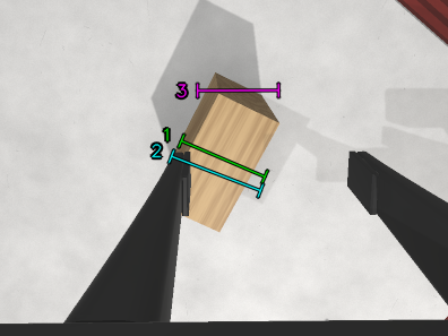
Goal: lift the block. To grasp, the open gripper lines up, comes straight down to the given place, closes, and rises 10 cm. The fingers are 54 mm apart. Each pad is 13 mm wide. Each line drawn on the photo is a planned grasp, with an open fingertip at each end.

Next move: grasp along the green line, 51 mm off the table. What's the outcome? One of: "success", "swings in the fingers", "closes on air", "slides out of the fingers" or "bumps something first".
success
